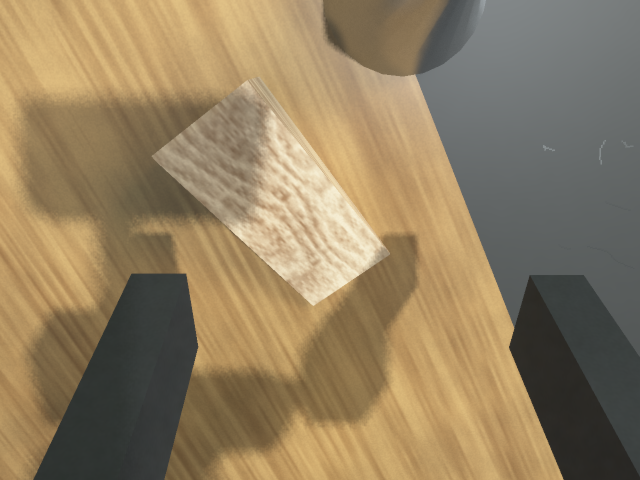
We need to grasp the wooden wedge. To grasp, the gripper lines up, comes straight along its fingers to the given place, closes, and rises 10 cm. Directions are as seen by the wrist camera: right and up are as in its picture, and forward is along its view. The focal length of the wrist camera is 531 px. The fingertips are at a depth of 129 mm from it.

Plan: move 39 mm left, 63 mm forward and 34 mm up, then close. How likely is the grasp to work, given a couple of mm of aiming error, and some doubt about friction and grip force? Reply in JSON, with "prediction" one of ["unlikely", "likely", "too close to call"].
{"prediction": "unlikely"}

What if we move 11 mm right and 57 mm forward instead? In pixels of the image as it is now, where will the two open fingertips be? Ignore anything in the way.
(262, 288) and (487, 288)

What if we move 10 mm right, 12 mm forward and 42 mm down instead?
(242, 460) and (538, 461)

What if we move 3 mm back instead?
(189, 310) and (523, 311)

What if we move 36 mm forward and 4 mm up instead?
(220, 281) and (475, 282)

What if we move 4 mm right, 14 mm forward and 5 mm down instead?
(221, 322) and (514, 323)

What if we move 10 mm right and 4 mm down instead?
(234, 325) and (558, 326)

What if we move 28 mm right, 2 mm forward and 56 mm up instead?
(307, 83) and (625, 85)
